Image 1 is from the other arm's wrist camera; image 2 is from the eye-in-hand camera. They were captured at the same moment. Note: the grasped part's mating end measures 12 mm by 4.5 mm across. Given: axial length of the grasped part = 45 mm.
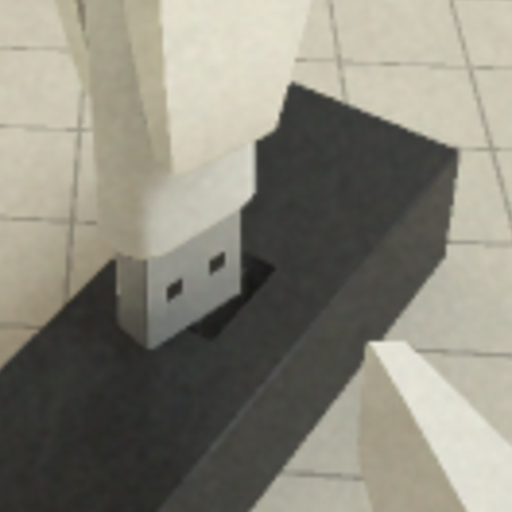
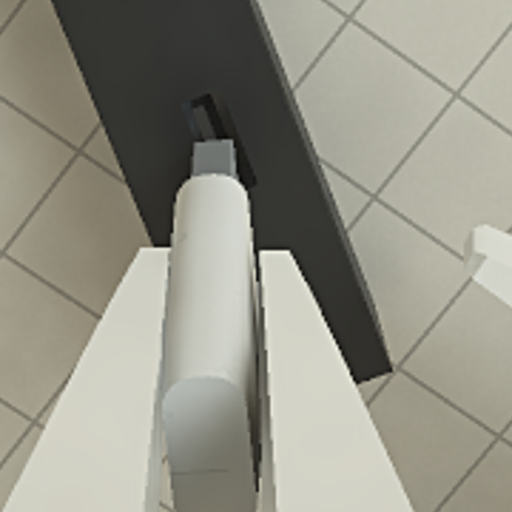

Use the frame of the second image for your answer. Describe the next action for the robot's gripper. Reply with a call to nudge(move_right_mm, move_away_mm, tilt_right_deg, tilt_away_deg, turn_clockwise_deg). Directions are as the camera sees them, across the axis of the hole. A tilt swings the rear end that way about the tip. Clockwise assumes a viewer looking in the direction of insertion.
nudge(0.5, -5.1, 2, -2, -15)

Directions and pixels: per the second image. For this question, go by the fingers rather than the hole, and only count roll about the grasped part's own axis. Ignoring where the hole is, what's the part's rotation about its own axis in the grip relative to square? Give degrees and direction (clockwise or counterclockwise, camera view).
7° counterclockwise

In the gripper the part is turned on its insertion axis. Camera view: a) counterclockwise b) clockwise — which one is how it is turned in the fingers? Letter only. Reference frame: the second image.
a

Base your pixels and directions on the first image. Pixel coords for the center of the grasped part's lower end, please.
(180, 309)

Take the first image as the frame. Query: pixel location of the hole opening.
(224, 293)

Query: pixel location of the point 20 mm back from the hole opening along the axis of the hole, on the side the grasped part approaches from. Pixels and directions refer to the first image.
(234, 129)

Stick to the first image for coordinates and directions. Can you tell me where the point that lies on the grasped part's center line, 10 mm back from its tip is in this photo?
(178, 228)

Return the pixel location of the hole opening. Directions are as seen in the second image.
(219, 144)

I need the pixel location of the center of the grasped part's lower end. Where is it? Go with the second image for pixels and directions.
(218, 188)

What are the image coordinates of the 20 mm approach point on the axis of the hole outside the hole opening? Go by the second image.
(225, 226)

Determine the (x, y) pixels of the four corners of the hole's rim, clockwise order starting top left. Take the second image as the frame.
(181, 103), (220, 89), (258, 185), (219, 199)

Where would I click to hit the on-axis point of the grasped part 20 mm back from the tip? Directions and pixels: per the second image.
(215, 284)

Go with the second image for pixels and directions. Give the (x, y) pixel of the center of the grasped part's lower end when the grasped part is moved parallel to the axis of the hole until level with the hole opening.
(218, 187)

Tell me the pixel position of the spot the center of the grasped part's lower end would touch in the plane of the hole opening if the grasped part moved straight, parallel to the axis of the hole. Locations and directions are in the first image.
(180, 312)
